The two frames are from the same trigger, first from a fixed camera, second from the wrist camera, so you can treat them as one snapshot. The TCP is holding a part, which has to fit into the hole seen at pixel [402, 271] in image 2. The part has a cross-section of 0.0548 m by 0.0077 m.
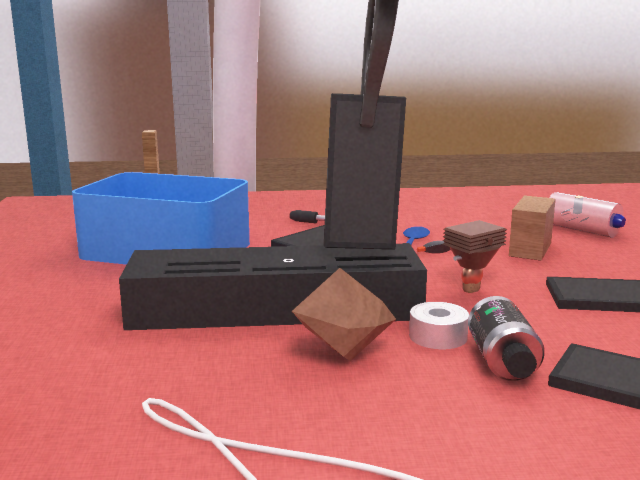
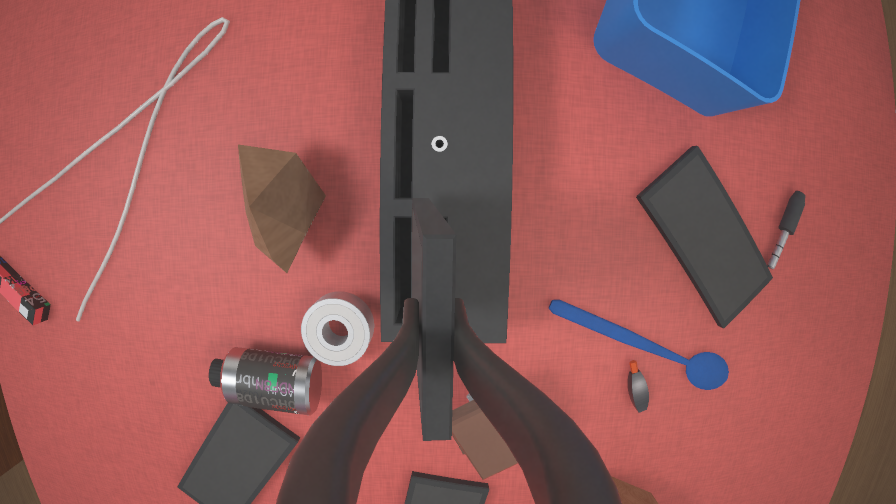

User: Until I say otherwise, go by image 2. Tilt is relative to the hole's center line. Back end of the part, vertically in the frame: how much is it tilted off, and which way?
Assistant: 3°, down

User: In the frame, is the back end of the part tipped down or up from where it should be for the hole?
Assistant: down

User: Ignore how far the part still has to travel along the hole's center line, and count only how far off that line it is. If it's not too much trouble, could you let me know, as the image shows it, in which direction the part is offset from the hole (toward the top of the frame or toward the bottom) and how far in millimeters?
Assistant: Toward the top of the frame, 10.5 mm

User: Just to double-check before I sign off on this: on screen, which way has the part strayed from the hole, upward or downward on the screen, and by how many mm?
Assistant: Upward, 10.5 mm

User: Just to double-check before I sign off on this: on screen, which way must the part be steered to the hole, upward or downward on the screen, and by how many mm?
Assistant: Downward, 10.5 mm

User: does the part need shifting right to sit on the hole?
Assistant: no

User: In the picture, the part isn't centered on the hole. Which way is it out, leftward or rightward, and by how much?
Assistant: Rightward, 9.3 mm

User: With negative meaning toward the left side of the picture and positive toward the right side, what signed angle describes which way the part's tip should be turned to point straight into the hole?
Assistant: +5°
